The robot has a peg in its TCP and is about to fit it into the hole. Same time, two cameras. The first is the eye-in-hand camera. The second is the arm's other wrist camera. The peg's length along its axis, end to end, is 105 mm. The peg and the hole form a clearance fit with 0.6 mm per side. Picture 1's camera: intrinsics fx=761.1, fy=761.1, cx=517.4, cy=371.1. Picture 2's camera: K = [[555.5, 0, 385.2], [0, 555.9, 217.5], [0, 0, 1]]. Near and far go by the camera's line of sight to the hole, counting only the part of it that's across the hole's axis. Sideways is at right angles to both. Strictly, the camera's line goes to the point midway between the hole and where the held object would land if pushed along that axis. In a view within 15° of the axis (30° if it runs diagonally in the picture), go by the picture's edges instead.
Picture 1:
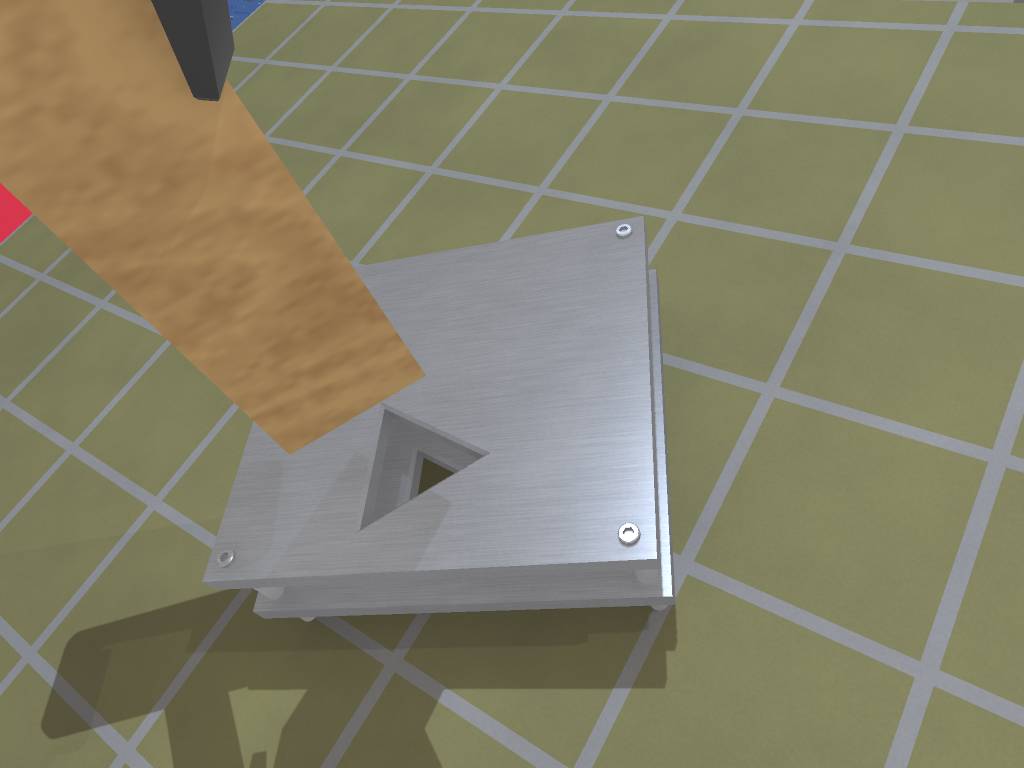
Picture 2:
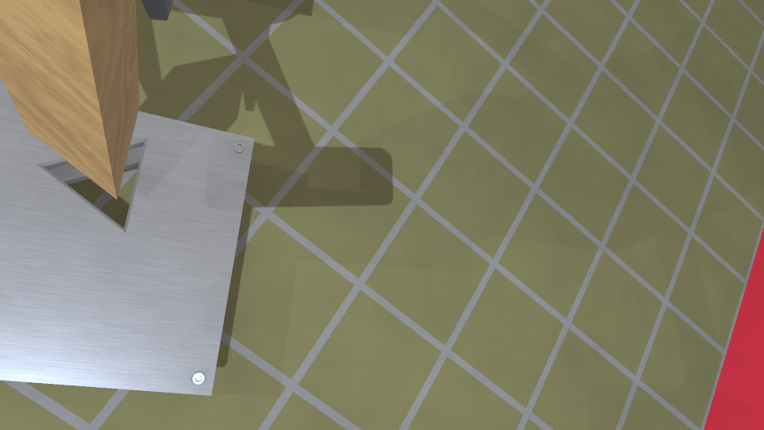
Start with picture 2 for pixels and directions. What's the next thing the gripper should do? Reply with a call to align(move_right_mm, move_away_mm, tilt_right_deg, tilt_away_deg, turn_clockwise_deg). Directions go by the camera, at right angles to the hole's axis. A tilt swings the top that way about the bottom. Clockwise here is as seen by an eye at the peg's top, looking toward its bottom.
align(0.5, -0.2, 0, 0, 0)
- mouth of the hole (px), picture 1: [407, 460]
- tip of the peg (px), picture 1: [346, 385]
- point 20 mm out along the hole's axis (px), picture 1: [371, 418]
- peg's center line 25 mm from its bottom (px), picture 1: [284, 311]
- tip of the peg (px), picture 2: [96, 144]
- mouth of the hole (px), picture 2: [104, 177]
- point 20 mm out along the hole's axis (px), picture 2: [101, 159]
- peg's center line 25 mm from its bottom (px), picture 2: [88, 112]
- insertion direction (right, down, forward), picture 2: [-0.39, 0.24, 0.89]
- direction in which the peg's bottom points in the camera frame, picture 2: [-0.38, 0.24, 0.89]
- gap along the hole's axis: 33.3 mm
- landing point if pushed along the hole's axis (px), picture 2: [103, 177]
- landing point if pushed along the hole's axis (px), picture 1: [409, 460]
